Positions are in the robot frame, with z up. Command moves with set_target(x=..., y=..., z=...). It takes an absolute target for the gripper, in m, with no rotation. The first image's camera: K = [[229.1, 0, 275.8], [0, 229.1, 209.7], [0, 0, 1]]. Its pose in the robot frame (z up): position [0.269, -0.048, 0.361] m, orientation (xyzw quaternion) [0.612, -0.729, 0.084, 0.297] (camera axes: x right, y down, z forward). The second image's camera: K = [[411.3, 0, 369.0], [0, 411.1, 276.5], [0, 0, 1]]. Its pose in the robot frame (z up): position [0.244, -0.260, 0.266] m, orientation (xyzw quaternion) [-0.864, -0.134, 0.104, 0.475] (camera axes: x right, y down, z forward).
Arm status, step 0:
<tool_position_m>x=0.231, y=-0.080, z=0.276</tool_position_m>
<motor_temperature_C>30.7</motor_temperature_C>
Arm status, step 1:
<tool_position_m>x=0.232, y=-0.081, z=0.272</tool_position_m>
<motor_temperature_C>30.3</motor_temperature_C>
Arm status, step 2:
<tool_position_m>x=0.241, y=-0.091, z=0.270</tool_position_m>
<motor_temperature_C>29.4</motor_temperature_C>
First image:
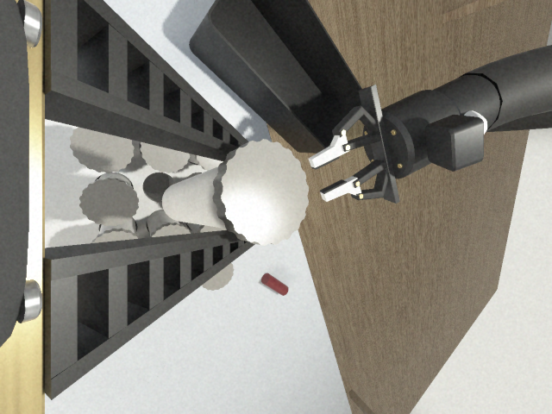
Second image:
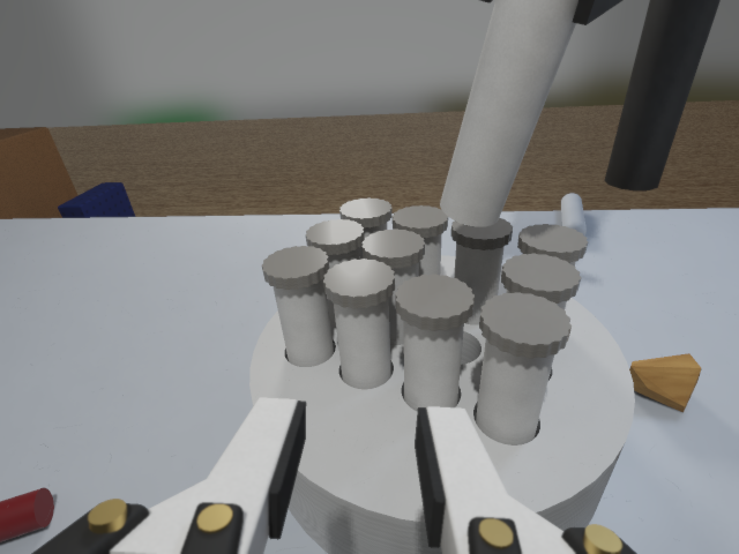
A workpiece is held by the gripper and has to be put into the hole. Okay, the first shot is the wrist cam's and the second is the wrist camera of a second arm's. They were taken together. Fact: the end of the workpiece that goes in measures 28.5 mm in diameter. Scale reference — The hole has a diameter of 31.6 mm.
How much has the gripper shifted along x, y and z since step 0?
x=0.010, y=-0.011, z=-0.006

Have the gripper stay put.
set_target(x=0.241, y=-0.091, z=0.270)
